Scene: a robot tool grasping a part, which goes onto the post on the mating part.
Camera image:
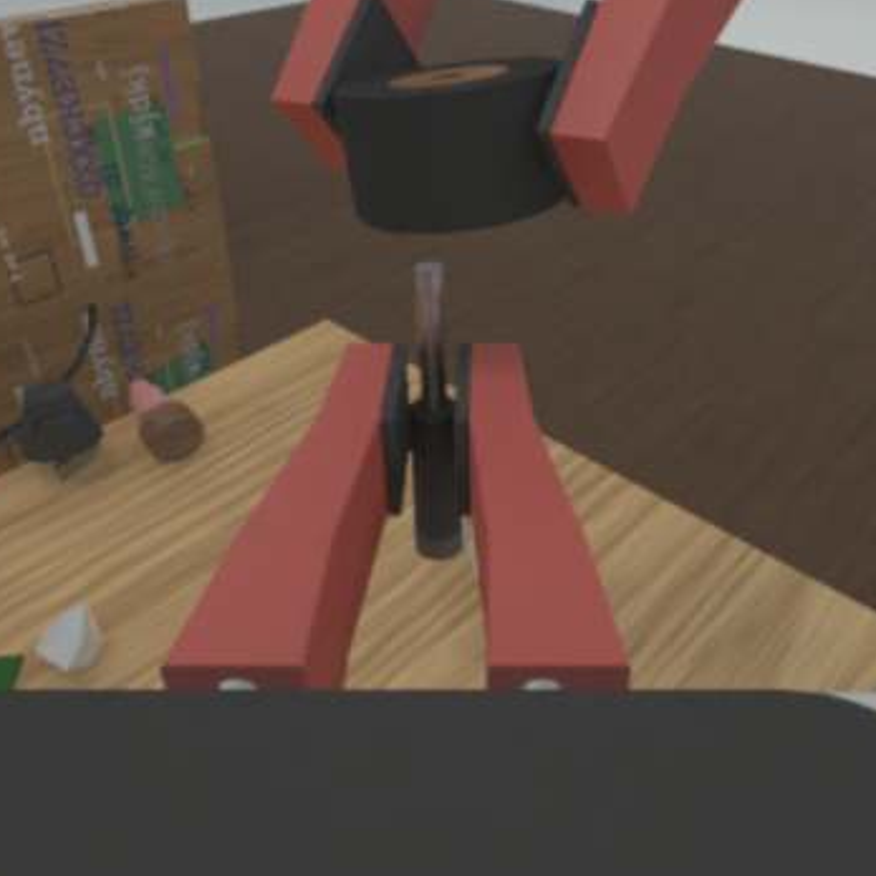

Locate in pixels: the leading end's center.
(464, 201)
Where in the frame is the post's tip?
(429, 267)
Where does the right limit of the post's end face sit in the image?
(443, 266)
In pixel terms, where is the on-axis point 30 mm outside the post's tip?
(422, 97)
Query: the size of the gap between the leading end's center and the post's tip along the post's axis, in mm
10.7
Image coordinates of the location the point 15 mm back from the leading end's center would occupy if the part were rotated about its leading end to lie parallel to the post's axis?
(463, 117)
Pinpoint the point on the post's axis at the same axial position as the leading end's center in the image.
(426, 210)
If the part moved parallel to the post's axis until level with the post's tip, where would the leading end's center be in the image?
(465, 257)
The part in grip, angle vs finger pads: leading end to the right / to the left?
Right
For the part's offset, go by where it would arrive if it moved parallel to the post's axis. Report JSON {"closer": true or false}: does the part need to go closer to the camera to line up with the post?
{"closer": true}
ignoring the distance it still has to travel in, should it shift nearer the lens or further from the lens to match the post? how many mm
nearer the lens, 4.5 mm
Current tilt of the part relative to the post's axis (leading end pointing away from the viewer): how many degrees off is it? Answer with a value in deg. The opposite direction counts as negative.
-4
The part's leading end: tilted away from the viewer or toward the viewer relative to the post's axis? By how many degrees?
4° toward
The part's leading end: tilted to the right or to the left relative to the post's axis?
Right
